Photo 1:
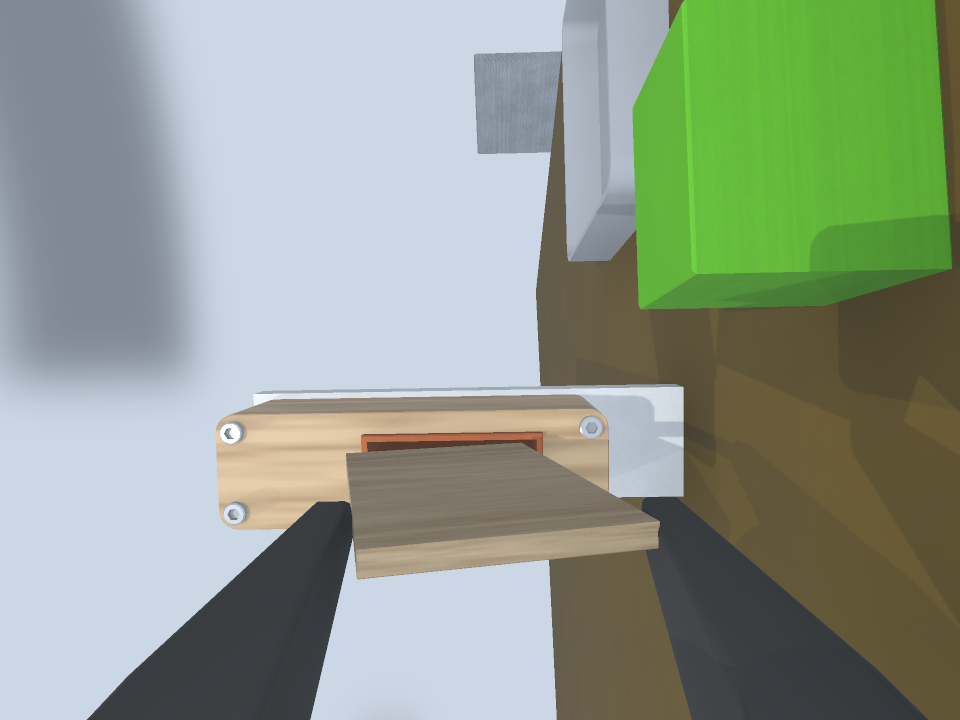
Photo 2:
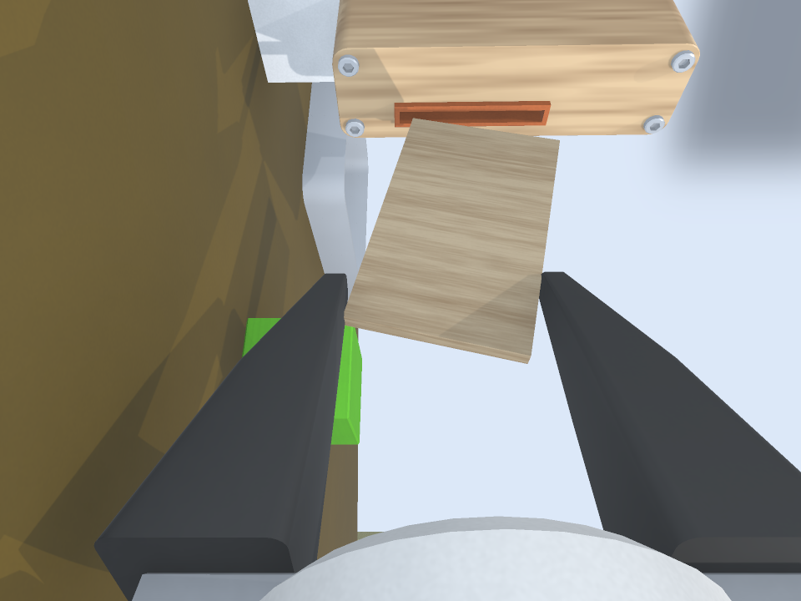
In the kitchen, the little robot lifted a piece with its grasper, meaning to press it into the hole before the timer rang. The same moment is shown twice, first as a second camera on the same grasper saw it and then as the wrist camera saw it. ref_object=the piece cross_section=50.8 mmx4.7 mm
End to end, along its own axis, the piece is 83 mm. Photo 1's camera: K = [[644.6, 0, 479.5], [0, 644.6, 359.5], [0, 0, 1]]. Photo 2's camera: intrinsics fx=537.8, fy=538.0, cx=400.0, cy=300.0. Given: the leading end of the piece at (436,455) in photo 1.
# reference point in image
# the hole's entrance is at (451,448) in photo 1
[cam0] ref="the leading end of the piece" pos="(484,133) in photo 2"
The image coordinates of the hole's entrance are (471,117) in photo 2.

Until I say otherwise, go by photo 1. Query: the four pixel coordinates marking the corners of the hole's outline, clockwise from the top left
(367,442), (536,439), (537,455), (367,458)
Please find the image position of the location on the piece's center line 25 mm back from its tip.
(451,473)
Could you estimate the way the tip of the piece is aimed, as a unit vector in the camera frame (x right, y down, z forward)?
[-0.22, -0.04, 0.97]
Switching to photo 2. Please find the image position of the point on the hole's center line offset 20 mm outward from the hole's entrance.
(475,155)
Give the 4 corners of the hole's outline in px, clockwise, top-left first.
(399,112), (544,110), (541,122), (399,123)
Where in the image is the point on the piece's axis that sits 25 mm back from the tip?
(471,185)
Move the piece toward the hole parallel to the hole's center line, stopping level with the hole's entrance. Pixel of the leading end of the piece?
(482,116)
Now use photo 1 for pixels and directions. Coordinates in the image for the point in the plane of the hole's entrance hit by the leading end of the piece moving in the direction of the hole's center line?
(439,449)
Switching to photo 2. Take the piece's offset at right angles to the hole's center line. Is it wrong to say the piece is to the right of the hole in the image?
No
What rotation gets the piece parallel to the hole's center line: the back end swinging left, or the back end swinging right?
Right
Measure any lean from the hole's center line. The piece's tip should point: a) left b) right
a
